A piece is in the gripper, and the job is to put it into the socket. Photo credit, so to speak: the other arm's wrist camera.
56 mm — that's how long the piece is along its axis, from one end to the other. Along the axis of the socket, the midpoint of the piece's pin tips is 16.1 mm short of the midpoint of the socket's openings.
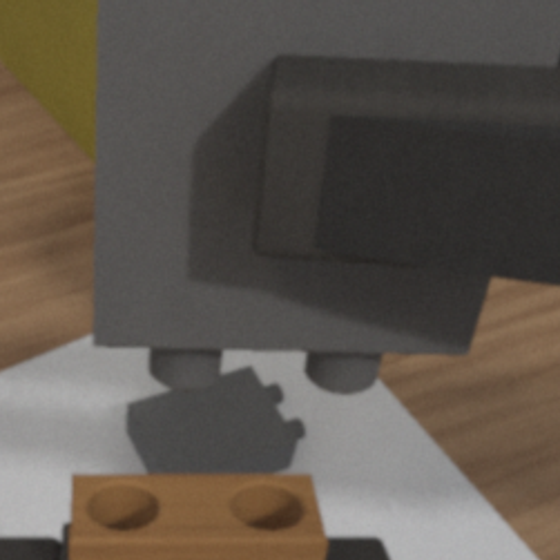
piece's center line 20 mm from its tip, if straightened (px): (283, 196)
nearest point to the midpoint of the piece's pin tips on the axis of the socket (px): (204, 389)
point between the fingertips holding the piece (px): (272, 96)
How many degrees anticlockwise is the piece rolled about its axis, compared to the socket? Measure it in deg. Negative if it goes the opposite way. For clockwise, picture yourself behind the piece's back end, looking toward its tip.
0
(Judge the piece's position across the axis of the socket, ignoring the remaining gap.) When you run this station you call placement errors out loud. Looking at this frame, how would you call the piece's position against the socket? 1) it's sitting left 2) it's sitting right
2
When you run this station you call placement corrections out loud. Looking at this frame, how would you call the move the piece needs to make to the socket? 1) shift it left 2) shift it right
1
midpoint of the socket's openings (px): (195, 504)
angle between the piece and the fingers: 88°
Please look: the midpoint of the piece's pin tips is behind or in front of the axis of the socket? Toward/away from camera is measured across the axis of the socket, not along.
behind
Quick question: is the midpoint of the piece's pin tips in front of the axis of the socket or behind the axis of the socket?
behind
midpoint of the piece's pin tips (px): (261, 375)
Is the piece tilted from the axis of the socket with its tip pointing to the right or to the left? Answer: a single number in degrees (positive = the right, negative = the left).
-1
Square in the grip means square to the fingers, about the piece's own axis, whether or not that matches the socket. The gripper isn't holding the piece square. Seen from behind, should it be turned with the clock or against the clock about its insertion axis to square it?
It should be turned with the clock.
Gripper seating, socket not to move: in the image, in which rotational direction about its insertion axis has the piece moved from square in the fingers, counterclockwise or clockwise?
Counterclockwise
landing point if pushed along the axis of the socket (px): (247, 490)
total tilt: 1°
